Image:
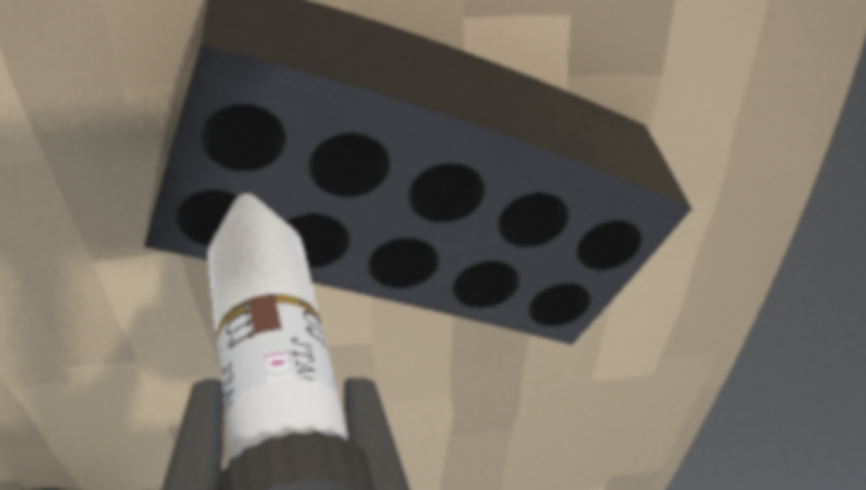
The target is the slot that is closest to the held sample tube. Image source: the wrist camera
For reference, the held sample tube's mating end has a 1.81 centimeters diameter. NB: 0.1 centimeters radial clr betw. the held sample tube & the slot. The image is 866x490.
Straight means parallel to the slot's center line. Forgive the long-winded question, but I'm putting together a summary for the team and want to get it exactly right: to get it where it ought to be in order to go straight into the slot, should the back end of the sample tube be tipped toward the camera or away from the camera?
Away
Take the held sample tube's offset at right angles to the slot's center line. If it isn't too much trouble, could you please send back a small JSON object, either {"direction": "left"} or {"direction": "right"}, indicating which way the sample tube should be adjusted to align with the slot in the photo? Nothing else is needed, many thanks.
{"direction": "left"}
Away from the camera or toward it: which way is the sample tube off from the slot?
toward
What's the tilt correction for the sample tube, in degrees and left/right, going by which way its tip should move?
7° right
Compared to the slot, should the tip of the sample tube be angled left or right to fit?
Right.
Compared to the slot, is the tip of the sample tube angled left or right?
Left.
